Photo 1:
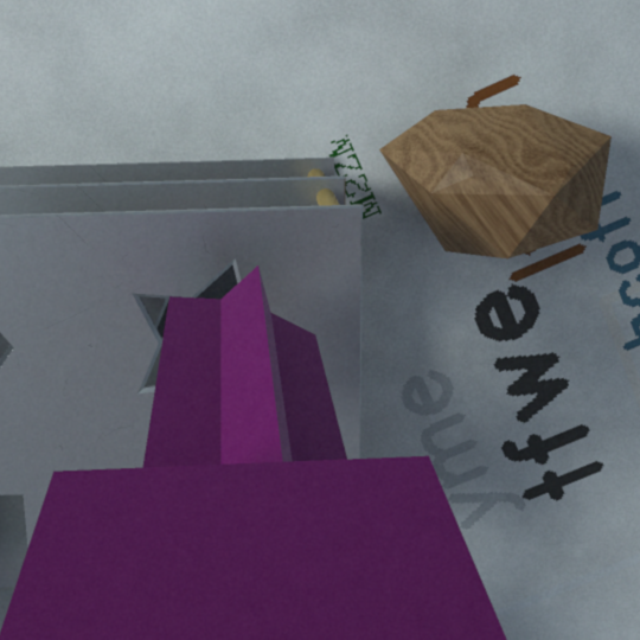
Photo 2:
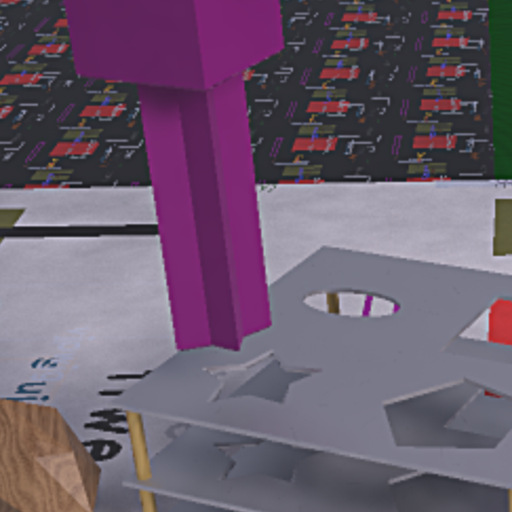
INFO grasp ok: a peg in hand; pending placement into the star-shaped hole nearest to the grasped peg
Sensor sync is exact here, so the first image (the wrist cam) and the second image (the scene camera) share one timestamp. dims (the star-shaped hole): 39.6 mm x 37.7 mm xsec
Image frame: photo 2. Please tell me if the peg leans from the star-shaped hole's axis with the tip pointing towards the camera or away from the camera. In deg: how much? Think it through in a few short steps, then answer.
If it were straight, the peg would be seen about 65° from end-on
It's seen about 65° from end-on
Its rear end leans 65 - 65 = 0°
=> 0 deg

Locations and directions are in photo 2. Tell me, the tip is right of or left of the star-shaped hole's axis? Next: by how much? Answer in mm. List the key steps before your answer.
Tip at (219, 334), star-shaped hole at (258, 377)
Gap along the axis ≈ 19.8 mm
Pushed straight in, it lands at (226, 387)
Its miss has a component of 32.9 px left
Scale that way ≈ 2.96 px/mm
Offset = 32.9 / 2.96 = 11.1 mm
=> Left, 11.1 mm

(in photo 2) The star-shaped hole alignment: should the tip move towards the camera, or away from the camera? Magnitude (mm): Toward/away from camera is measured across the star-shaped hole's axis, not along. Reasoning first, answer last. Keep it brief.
Photo 2: tip at (219, 334), star-shaped hole at (258, 377)
Photo 1: tip at (236, 335), star-shaped hole at (209, 342)
Let g be the gap along the axis, d the offset away from photo 2's camera, and s the offset to the right in photo 2
s ≈ -11.1 mm
In photo 2 it looks 15.8 mm out along the axis: 0.89 g + 0.45 d = 15.8
In photo 1 it looks 6.1 mm across the axis (right is positive): 0.62 d - 0.78 s = 6.1
Solving: g = 19.8 mm, d = -4.1 mm
=> Away, 4.1 mm

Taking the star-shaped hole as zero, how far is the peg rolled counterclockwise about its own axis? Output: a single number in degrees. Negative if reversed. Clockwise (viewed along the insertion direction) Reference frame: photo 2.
1
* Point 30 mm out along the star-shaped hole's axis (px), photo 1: (207, 397)
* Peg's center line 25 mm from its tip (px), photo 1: (238, 385)
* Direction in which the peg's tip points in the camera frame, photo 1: [-0.01, -0.23, 0.97]
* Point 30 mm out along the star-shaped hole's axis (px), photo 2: (248, 298)
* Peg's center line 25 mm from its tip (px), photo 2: (209, 265)
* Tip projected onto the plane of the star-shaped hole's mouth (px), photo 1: (234, 303)
